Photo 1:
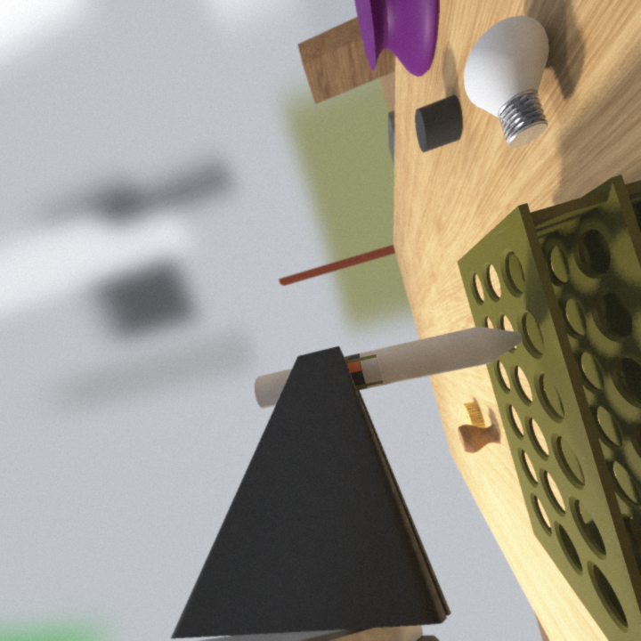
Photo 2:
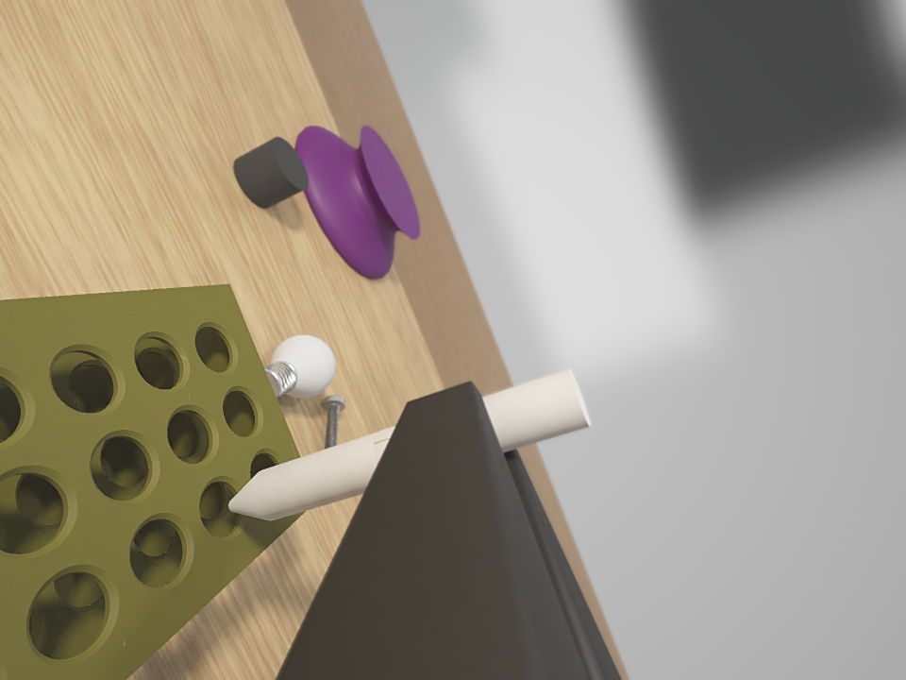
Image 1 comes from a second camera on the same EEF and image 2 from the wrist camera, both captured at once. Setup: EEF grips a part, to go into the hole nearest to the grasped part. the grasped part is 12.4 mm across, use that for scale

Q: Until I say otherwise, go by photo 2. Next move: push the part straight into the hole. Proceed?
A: Yes. It's lined up and straight, so push it straight in.

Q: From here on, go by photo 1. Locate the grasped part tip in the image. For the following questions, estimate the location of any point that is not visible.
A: (520, 336)

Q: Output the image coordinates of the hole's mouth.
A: (529, 334)

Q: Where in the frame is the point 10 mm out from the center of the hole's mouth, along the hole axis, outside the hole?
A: (495, 341)

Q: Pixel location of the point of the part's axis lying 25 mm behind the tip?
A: (439, 354)

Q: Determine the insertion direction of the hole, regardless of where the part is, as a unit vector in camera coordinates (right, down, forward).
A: [0.95, -0.25, -0.20]

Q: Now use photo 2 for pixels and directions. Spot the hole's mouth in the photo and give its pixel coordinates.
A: (224, 507)

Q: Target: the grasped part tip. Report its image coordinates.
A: (233, 505)

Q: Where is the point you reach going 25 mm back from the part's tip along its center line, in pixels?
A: (315, 480)

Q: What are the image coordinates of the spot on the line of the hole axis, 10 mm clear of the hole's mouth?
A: (256, 498)

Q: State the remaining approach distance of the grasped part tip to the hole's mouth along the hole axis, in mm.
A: 3 mm

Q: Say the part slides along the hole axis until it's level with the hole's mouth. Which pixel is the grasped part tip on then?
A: (224, 508)

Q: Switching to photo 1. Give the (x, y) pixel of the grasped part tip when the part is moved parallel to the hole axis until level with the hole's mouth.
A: (529, 334)
